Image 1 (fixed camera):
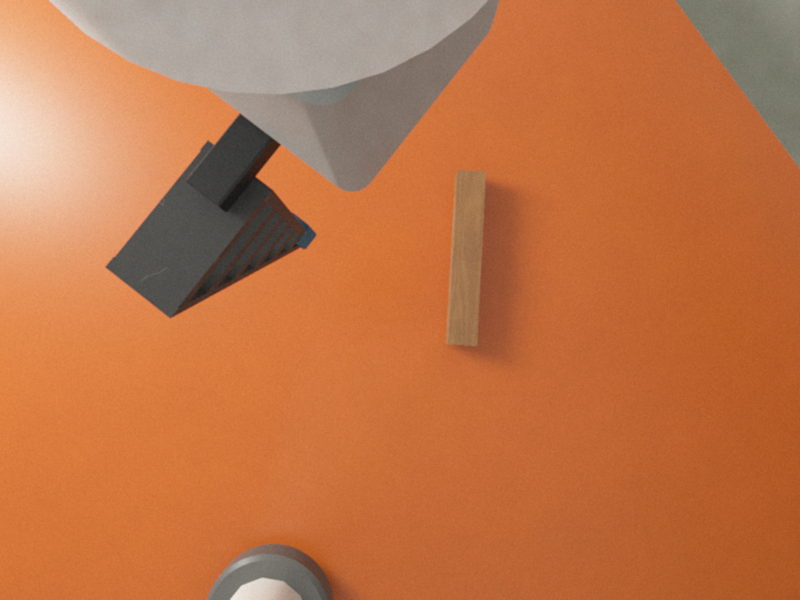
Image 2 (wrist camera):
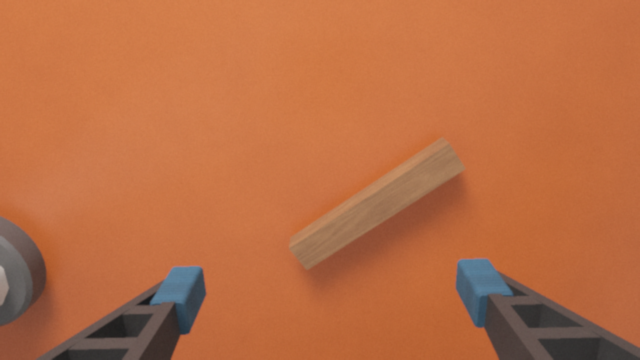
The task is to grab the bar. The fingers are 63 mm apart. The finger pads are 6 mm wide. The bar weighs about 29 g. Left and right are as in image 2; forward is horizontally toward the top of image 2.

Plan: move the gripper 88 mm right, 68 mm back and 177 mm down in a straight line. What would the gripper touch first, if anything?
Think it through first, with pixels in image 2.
Path of the gripper's tip: (329, 277) to (452, 225)
Height above the table: 194 mm to 17 mm
Nothing is in the way.
Answer: Nothing
